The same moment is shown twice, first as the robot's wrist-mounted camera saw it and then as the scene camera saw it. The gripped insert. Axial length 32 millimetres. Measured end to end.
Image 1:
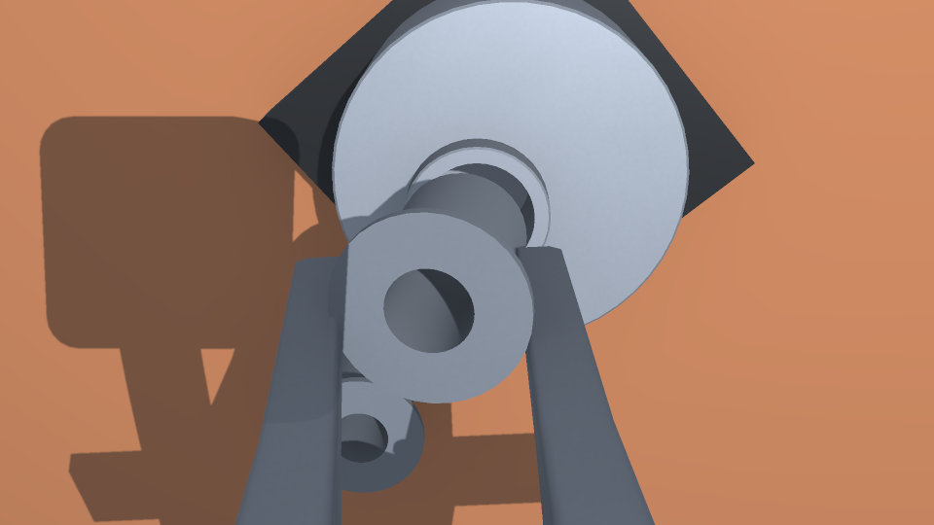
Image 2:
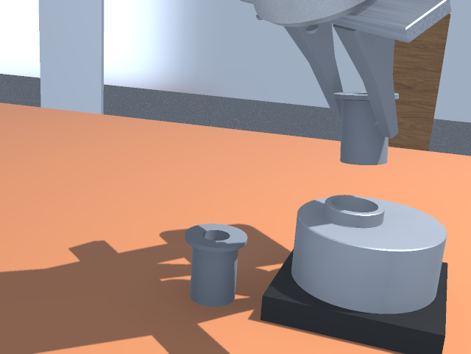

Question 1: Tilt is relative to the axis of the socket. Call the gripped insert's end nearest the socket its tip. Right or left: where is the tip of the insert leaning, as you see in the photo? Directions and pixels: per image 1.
right
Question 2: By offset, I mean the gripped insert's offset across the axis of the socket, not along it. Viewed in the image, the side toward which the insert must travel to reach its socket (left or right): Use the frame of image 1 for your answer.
Right
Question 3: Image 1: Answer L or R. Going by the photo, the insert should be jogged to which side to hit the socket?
R
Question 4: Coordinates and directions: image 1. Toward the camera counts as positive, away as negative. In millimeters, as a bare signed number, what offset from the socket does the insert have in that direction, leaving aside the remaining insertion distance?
4.0
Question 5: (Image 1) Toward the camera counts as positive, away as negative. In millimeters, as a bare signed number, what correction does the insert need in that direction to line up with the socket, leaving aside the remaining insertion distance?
-4.0
